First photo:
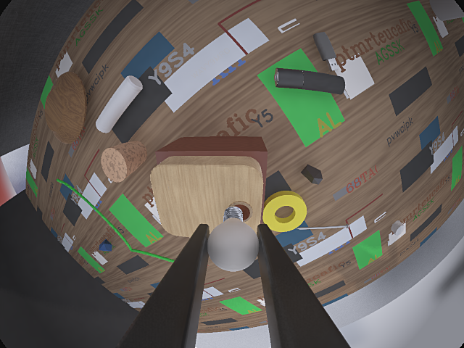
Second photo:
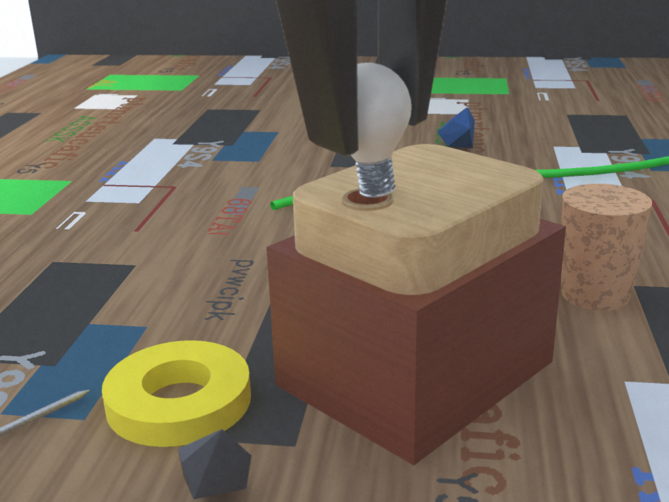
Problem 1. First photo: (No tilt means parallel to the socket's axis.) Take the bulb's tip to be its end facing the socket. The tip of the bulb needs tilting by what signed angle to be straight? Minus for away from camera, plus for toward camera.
-4°
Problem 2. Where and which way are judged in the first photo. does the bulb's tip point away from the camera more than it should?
no
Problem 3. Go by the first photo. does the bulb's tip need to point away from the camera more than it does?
yes
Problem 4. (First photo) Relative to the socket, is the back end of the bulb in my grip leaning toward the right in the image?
Yes
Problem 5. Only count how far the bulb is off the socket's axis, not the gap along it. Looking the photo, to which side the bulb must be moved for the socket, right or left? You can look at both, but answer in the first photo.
Right
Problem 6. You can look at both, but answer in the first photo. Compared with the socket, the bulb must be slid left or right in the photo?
Right
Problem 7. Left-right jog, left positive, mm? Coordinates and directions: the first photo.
-4.4 mm
